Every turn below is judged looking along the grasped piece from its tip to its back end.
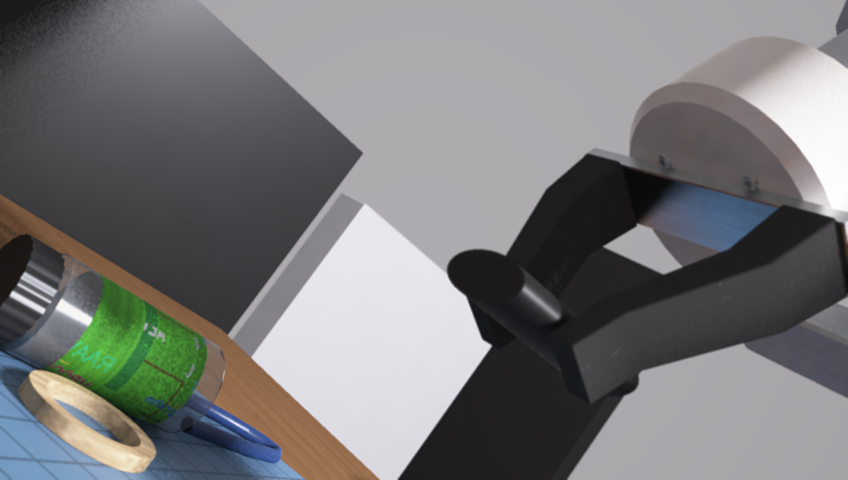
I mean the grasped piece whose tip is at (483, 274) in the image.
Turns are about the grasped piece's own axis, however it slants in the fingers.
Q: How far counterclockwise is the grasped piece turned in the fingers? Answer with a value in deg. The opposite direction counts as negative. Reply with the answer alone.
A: 3

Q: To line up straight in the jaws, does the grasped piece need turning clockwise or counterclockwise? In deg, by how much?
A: Clockwise, 3 deg
